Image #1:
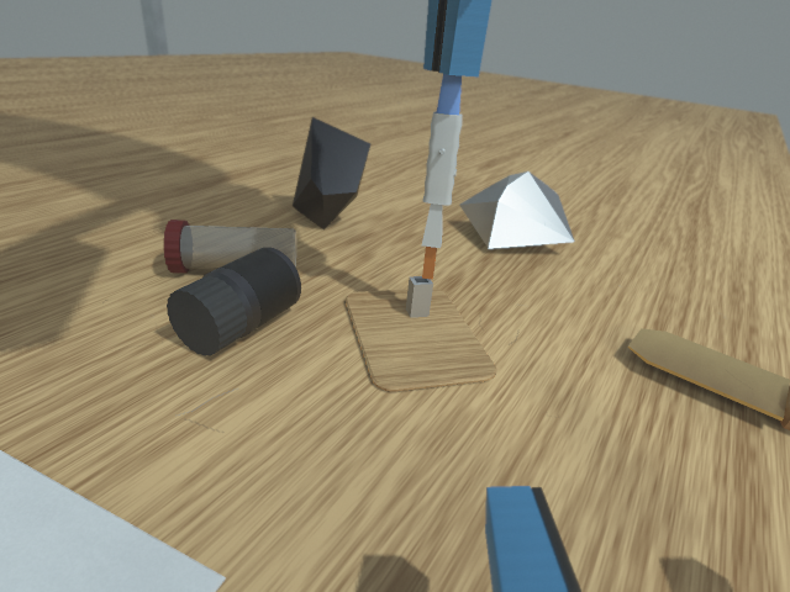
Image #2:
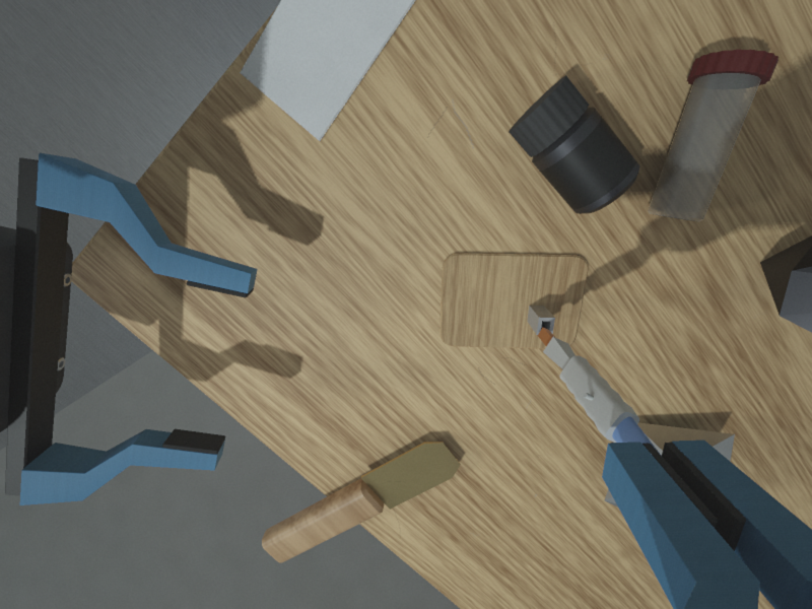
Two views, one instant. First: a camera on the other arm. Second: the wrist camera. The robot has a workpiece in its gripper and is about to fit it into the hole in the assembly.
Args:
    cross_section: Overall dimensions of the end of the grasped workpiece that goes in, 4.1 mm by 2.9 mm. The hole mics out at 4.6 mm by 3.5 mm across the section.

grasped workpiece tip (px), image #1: [427, 277]
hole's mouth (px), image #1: [421, 280]
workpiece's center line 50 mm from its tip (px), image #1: [444, 141]
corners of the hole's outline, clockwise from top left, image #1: [414, 278], [425, 277], [428, 282], [416, 282]
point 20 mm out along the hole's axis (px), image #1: [427, 231]
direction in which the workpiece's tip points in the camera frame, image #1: [-0.08, 0.88, 0.46]
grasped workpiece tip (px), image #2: [543, 332]
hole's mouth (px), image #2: [545, 326]
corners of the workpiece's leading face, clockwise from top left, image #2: [542, 326], [548, 329], [543, 338], [537, 335]
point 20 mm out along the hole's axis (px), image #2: [563, 348]
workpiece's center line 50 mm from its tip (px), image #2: [605, 407]
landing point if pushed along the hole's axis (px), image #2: [541, 330]
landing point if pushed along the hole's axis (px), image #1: [427, 281]
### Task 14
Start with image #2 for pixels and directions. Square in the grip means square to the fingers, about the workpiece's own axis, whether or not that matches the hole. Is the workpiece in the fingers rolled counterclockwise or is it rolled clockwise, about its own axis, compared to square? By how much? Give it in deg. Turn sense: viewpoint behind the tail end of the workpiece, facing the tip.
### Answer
clockwise, 27.4°
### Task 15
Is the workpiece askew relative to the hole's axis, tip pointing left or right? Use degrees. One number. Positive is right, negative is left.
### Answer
-2.3
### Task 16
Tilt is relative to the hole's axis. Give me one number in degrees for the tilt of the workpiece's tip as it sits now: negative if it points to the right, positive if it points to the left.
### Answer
+2.3°
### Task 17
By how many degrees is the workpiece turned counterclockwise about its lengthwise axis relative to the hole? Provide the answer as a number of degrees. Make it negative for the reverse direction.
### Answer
-24.6
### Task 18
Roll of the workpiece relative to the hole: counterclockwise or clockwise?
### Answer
clockwise
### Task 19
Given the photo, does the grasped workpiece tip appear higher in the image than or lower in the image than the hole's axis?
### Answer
lower
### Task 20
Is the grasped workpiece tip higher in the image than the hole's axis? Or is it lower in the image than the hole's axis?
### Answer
lower
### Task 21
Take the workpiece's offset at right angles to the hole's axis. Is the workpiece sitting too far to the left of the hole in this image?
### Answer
Yes
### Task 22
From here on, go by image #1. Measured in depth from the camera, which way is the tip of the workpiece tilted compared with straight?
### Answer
Toward the camera
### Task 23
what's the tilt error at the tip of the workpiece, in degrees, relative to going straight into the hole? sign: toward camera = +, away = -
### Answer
+2.2°
